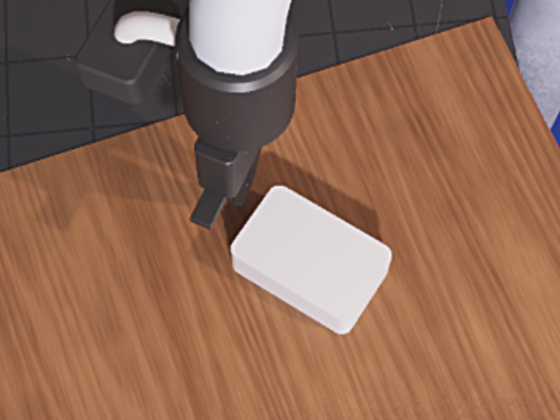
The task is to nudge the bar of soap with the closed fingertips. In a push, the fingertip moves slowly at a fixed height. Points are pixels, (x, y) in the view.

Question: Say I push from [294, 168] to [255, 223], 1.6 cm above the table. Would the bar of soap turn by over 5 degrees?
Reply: Yes.
